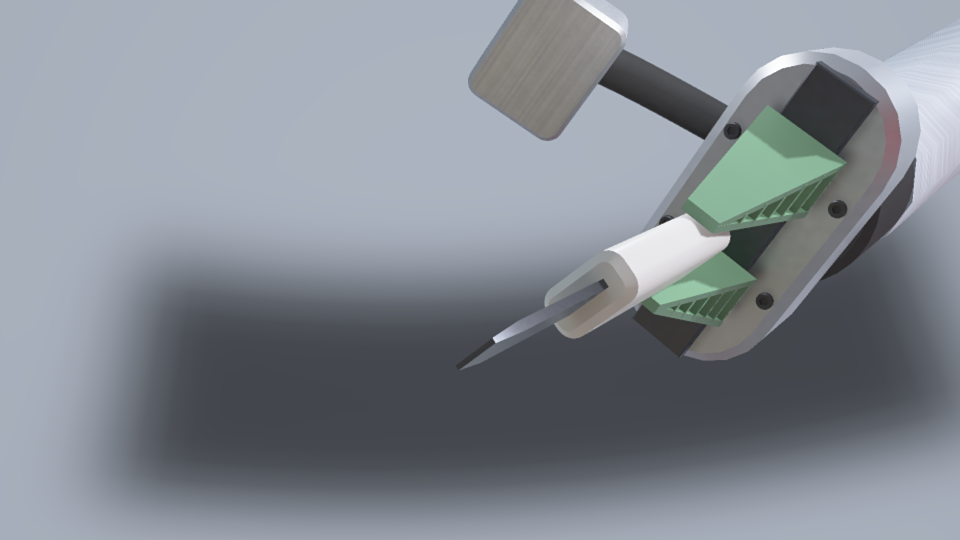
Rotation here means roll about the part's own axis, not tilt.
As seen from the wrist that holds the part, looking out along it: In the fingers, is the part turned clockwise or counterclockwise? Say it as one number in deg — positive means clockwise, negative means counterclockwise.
-18
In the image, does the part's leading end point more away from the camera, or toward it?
Toward
